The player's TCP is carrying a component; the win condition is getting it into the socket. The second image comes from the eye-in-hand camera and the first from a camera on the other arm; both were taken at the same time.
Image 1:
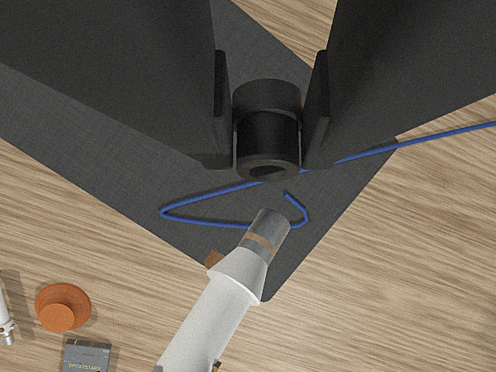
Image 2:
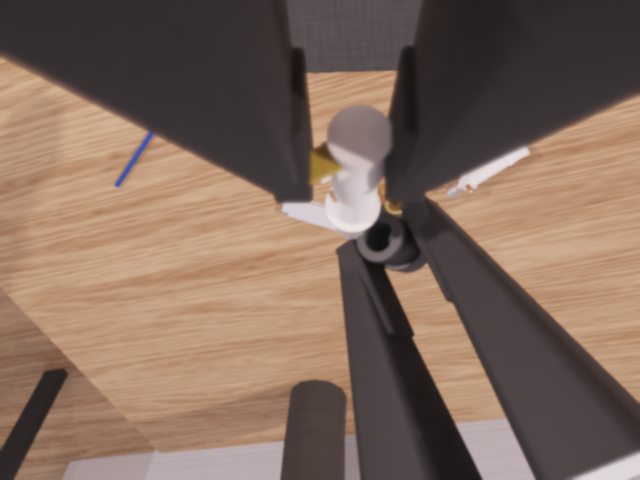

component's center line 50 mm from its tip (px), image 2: (355, 173)
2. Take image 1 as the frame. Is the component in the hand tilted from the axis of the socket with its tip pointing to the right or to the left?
right
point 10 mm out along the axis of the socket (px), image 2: (363, 232)
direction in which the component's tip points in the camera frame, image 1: [0.50, -0.74, 0.45]
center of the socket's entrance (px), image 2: (378, 236)
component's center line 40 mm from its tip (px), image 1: (195, 349)
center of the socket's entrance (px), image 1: (267, 172)
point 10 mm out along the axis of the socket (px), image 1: (268, 206)
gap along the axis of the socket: 13 mm
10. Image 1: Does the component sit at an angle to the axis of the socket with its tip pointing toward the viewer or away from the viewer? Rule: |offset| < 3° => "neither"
away
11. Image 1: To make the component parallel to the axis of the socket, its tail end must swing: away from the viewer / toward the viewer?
away
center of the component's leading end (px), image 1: (275, 219)
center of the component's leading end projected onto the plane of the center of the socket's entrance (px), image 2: (368, 230)
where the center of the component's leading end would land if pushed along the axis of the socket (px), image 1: (274, 176)
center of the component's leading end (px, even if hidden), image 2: (350, 224)
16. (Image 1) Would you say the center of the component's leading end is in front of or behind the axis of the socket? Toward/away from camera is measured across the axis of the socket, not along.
behind
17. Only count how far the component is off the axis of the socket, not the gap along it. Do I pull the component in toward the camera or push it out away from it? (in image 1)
Pull it in toward the camera, 4 mm.
